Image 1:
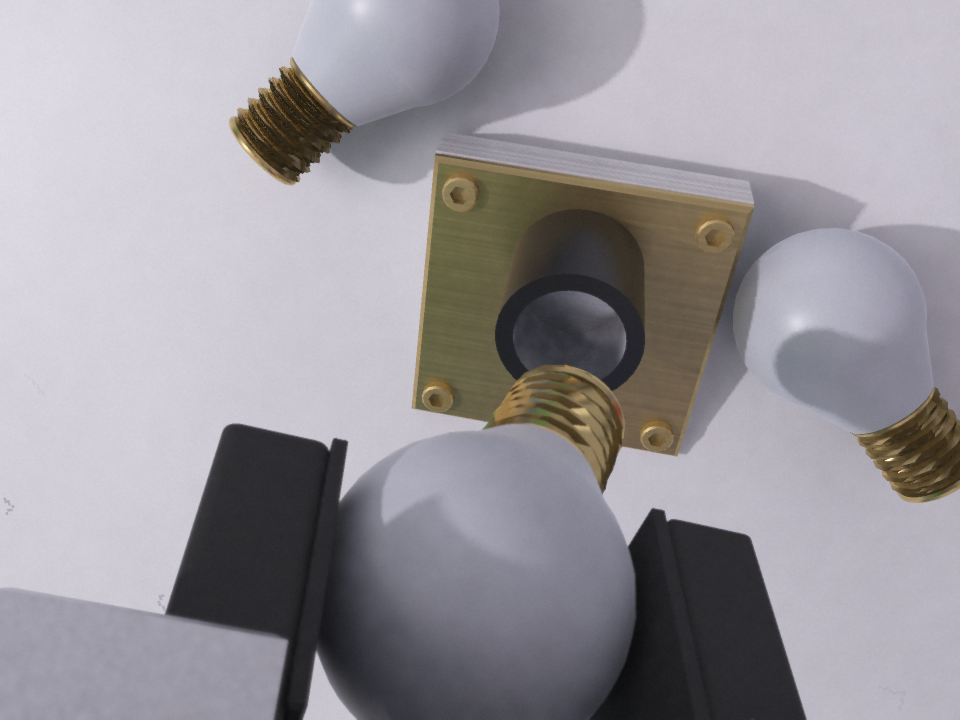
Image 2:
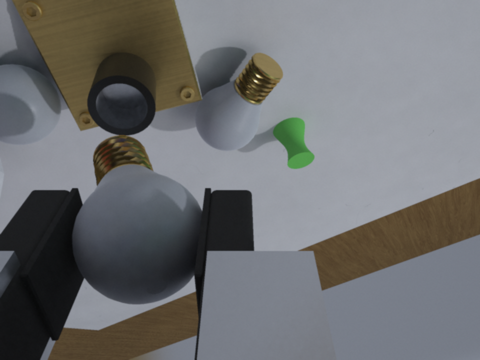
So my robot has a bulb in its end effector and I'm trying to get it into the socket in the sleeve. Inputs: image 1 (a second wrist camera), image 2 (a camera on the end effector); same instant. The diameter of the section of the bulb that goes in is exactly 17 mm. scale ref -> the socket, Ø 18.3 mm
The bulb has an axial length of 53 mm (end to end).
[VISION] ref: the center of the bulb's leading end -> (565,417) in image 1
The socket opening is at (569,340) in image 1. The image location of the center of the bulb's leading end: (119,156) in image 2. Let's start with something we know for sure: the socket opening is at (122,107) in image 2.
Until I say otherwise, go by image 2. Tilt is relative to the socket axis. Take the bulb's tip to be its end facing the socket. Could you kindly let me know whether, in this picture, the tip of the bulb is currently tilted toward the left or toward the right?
The tip is tilted toward the left.
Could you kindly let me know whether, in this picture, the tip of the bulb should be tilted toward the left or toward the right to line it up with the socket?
The tip should be tilted toward the right.
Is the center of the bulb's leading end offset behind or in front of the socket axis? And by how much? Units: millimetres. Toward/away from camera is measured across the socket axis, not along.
4 mm behind
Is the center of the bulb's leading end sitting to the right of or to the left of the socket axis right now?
right
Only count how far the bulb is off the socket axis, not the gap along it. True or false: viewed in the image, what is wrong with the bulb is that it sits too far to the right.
True
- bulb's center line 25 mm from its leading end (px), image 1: (508,524)
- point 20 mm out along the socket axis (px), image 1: (560,413)
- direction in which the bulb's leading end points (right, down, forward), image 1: [0.34, -0.42, 0.84]
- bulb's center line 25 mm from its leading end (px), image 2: (134,206)
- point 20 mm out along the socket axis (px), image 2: (117,134)
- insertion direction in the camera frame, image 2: [-0.17, -0.59, 0.79]
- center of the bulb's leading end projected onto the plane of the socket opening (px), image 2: (125,117)
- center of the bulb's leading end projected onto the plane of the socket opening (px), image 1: (576,317)
